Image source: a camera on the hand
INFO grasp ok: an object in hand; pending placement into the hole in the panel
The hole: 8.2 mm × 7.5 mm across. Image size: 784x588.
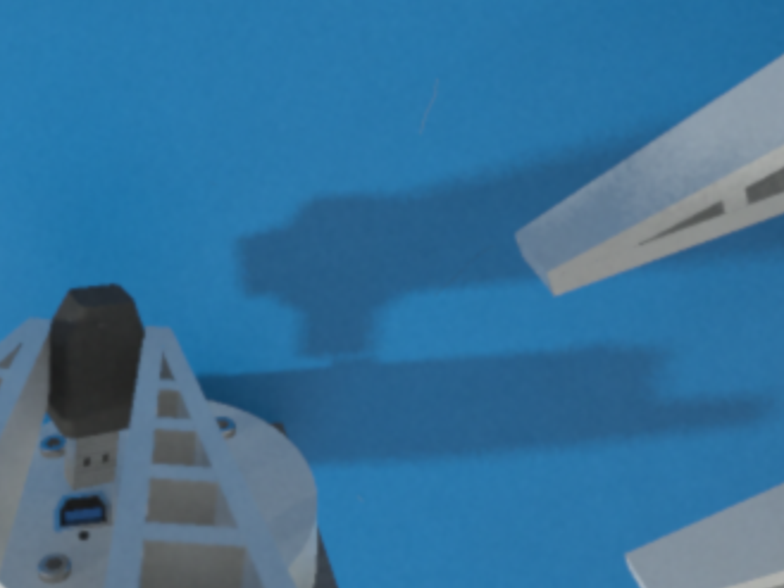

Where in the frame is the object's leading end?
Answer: [86, 475]

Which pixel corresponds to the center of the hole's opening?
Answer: [82, 510]

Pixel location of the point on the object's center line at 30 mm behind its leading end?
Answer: [98, 327]

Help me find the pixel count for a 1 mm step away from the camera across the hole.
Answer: 3.8

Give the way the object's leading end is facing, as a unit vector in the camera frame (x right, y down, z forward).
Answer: [-0.11, 0.92, 0.38]

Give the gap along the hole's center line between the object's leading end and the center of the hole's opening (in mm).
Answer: 4.2 mm

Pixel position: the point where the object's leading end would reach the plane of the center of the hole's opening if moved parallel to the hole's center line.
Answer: [88, 493]

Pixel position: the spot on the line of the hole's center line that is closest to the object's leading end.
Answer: [80, 492]

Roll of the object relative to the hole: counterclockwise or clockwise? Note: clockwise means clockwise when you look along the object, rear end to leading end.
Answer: Counterclockwise

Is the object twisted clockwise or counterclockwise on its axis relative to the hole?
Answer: Counterclockwise

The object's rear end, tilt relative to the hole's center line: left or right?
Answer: Right

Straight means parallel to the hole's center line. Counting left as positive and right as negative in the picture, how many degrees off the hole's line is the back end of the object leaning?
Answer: -9°

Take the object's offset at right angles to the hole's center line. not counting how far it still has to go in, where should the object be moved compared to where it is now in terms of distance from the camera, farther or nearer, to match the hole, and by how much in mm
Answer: nearer, 4.4 mm

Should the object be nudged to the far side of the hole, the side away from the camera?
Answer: No

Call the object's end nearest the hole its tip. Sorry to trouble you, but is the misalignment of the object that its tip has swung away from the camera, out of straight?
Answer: No

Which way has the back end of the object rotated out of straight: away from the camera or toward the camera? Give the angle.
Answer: Away from the camera, 3°
